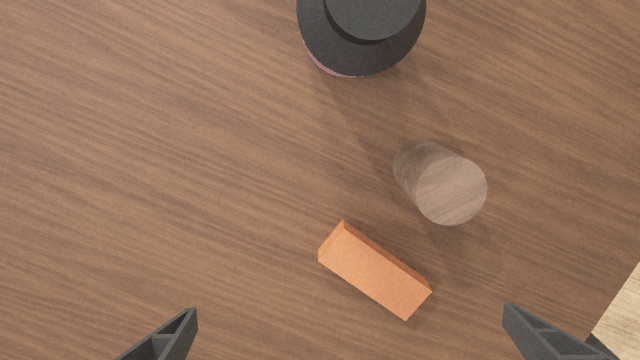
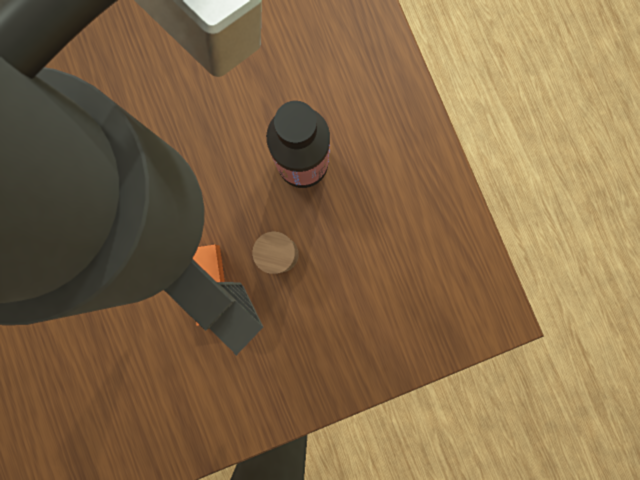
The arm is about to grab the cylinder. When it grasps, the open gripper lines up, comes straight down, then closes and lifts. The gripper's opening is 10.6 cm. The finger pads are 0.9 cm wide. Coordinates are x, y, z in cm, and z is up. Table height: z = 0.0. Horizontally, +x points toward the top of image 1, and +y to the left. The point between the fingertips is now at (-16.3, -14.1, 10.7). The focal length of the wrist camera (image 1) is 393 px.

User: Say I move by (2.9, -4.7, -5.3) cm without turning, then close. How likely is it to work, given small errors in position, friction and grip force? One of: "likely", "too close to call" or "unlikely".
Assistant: too close to call
